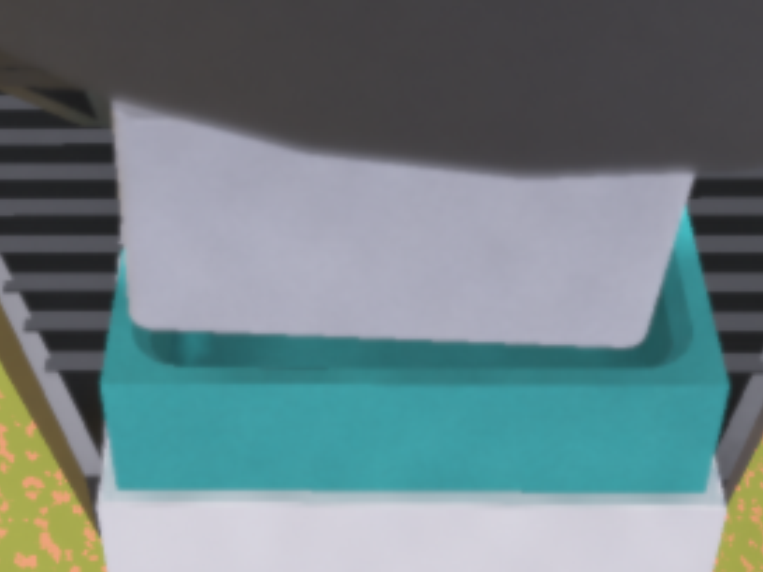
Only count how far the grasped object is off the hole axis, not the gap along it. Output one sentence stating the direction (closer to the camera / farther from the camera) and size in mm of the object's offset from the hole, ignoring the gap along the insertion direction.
The object is 5 mm closer to the camera.

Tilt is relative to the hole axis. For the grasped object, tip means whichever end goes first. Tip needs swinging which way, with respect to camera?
Toward the camera.

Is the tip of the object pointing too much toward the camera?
No

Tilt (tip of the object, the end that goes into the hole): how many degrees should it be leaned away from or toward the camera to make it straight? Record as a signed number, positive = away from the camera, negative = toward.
-7°

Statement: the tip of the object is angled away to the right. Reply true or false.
false

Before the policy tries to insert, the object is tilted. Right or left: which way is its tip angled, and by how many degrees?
Left, 3 degrees

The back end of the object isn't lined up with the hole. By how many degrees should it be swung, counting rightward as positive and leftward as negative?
-3°

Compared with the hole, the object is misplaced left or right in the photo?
Left
